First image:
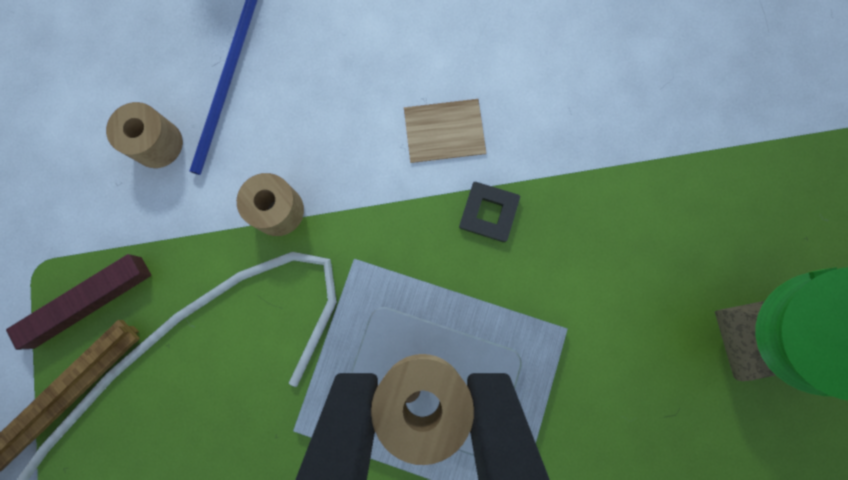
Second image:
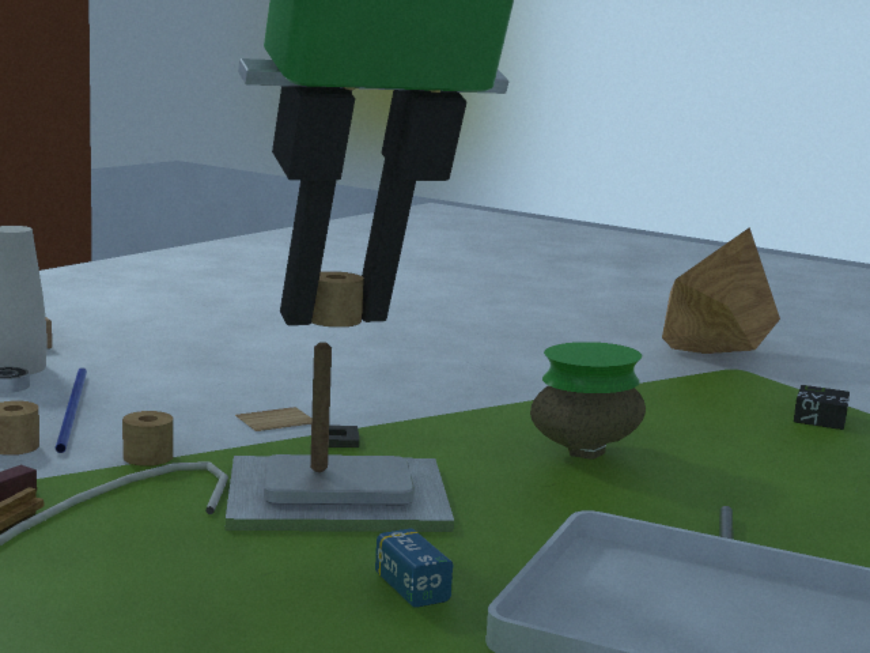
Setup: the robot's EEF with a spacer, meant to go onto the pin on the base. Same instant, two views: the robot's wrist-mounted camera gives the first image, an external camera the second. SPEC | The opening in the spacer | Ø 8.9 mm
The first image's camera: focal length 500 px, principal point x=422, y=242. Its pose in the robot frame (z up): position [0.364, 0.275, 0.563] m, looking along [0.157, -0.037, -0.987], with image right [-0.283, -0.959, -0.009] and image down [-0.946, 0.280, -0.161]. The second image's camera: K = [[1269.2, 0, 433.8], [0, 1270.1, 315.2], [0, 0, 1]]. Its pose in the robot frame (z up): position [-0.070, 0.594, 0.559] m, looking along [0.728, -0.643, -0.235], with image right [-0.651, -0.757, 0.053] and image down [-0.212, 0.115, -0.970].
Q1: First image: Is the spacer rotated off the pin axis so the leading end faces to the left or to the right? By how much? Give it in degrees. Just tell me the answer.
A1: Left, 1°
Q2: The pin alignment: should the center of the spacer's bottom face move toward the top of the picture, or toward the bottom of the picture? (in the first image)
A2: Up
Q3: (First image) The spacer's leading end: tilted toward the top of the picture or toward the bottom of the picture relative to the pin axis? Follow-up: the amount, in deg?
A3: 0°
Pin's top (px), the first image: x=407, y=390
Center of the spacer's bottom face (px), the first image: x=422, y=398
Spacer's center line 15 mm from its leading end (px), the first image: x=422, y=408
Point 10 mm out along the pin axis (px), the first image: x=405, y=395
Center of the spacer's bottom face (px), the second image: x=334, y=320
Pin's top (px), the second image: x=323, y=343
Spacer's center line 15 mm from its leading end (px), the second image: x=336, y=286
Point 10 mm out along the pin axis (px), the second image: x=323, y=320
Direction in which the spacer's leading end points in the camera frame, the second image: [-0.06, 0.97, 0.23]
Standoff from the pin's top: 10 mm
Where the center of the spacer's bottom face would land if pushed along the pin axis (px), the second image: x=333, y=343
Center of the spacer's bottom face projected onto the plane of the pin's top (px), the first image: x=422, y=393
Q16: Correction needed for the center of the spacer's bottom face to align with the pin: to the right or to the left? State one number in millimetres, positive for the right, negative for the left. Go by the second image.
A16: -4
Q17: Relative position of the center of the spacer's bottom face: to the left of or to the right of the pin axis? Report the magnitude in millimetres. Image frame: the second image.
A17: Right, 4 mm
